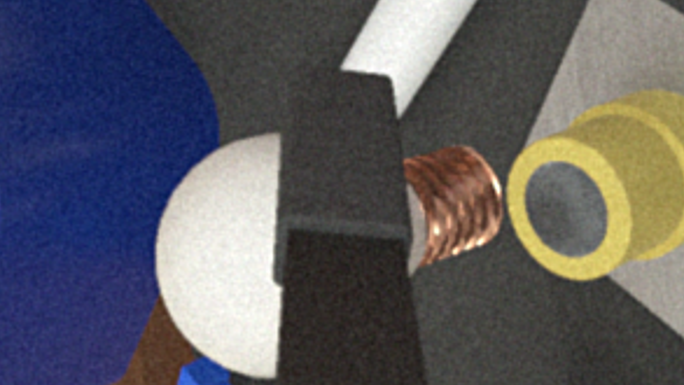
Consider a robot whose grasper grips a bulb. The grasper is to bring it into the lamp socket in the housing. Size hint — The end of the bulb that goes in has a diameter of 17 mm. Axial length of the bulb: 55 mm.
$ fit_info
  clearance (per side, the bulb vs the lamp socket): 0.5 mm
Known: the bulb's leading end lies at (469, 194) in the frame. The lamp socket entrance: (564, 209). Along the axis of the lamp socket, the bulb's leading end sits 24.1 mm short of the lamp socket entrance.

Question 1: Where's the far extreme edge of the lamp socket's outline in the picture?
(529, 223)
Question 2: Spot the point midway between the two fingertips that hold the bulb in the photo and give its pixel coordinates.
(318, 229)
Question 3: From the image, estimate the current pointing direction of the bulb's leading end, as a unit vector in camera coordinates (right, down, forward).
[0.80, -0.23, 0.56]
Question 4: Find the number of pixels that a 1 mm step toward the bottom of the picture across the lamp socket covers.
5.7
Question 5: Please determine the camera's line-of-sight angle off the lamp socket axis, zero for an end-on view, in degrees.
40
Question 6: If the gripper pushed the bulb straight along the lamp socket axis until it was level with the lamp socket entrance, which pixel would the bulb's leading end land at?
(558, 157)
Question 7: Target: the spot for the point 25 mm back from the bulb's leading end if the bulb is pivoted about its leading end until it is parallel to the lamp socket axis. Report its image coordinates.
(358, 239)
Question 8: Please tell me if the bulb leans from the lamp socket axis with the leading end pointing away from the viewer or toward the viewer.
toward
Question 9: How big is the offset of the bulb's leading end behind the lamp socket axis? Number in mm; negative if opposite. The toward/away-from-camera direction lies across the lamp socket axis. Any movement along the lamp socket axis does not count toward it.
-4
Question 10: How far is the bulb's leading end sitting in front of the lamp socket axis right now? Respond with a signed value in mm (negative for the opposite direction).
4
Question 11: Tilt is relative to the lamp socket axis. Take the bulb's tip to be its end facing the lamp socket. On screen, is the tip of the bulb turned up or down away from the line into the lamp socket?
down
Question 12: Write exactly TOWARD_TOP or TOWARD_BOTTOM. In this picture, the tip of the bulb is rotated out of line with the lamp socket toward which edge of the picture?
TOWARD_BOTTOM
